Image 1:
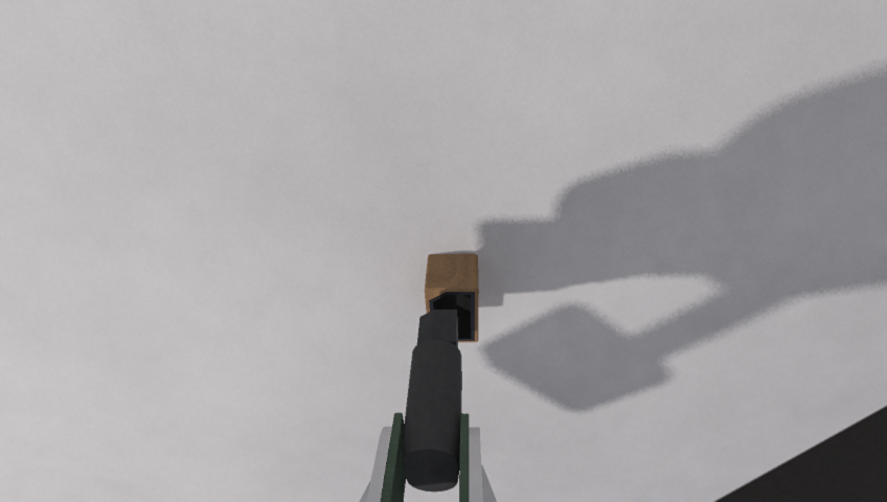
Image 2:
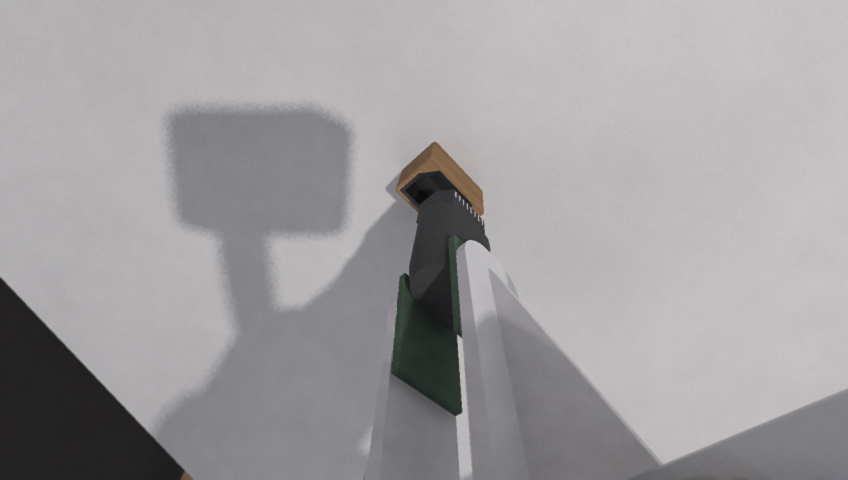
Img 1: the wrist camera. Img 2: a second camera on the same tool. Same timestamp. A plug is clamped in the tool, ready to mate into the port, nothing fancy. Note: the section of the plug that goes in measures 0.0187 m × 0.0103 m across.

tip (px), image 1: (439, 331)
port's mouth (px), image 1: (452, 317)
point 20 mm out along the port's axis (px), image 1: (450, 372)
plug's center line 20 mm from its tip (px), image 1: (436, 392)
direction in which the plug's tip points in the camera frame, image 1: [0.03, -0.63, 0.77]
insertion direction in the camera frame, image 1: [0.03, -0.63, 0.77]
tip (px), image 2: (455, 215)
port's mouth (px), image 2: (440, 201)
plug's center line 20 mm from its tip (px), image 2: (453, 251)
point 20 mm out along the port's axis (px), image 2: (436, 233)
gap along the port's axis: 0.9 cm
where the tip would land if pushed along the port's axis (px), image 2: (456, 202)
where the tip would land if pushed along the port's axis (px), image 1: (441, 309)

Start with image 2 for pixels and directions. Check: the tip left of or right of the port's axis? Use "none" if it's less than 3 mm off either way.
right
